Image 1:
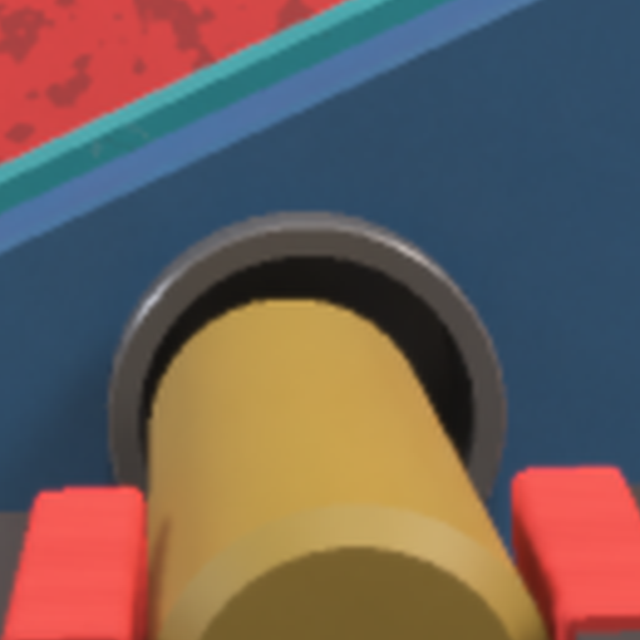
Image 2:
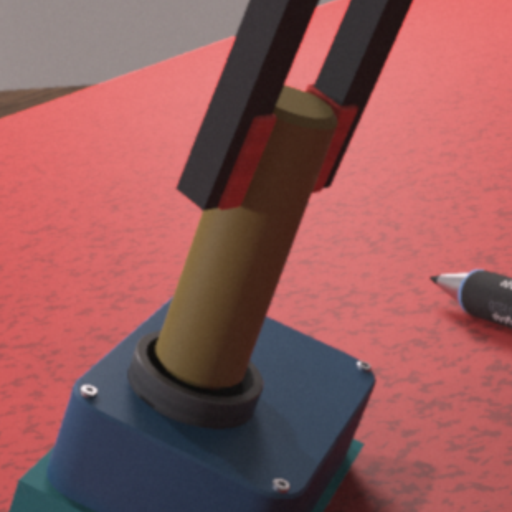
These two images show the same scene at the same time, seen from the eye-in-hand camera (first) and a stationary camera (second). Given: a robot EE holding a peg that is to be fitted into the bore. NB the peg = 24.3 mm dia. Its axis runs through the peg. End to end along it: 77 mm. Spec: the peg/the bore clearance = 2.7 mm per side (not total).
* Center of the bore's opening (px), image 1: (307, 423)
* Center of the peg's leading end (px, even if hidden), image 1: (288, 431)
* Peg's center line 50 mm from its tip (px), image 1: (324, 586)
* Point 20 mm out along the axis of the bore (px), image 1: (321, 474)
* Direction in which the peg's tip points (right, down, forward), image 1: [-0.03, -0.24, 0.97]
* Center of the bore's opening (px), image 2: (200, 364)
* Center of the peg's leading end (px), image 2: (197, 366)
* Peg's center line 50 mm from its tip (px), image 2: (257, 199)
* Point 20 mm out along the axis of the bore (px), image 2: (223, 299)
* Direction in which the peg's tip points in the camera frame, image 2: [-0.31, 0.88, 0.37]
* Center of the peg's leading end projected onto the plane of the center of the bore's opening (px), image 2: (197, 367)
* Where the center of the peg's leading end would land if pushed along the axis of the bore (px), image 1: (287, 431)

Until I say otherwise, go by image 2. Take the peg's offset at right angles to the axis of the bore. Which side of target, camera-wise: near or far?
Near.

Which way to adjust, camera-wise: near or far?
Far.
